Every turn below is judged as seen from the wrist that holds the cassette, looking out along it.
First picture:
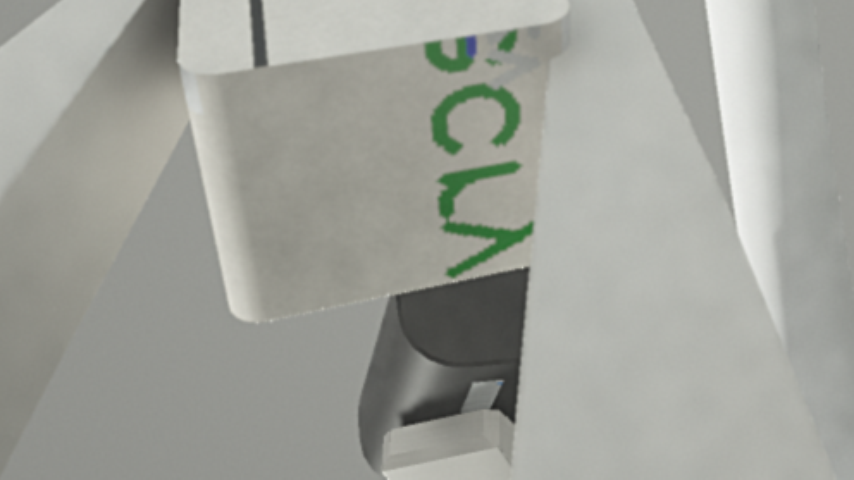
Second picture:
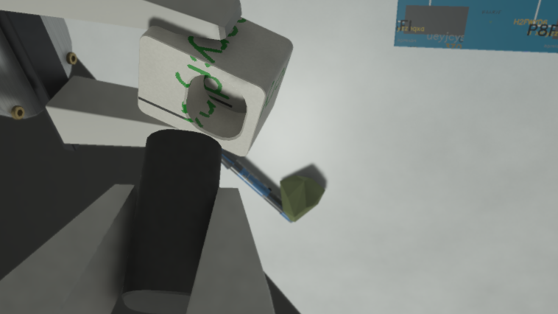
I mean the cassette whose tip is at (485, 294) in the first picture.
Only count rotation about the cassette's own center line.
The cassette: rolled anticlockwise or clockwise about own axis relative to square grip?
clockwise
